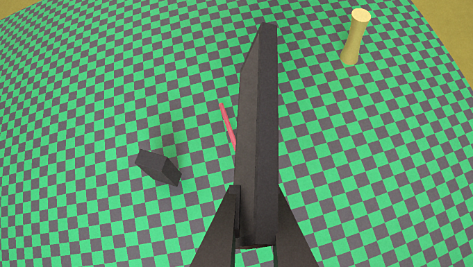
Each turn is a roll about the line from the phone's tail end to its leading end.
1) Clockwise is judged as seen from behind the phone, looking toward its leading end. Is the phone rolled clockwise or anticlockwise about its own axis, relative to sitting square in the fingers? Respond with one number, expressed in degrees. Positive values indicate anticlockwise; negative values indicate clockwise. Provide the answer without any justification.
-16
